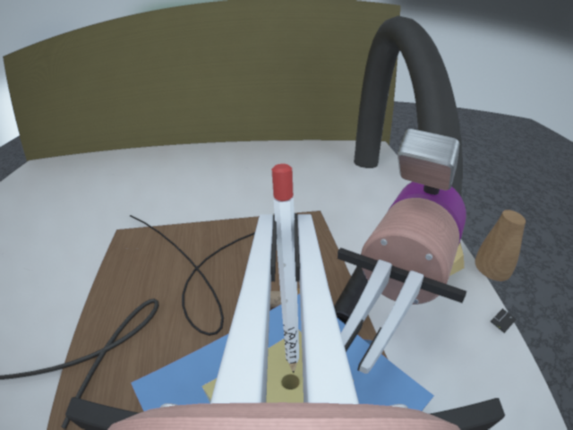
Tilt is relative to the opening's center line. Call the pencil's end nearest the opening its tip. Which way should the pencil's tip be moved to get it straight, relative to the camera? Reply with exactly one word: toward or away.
away
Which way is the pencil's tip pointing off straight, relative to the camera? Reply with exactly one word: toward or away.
toward
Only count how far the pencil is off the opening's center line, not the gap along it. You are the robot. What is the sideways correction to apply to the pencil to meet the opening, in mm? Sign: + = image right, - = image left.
-2 mm
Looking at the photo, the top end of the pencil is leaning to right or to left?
left
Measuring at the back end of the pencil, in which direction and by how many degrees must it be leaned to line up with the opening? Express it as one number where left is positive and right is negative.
-2°
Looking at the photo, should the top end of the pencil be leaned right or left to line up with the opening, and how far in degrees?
Right, 2°
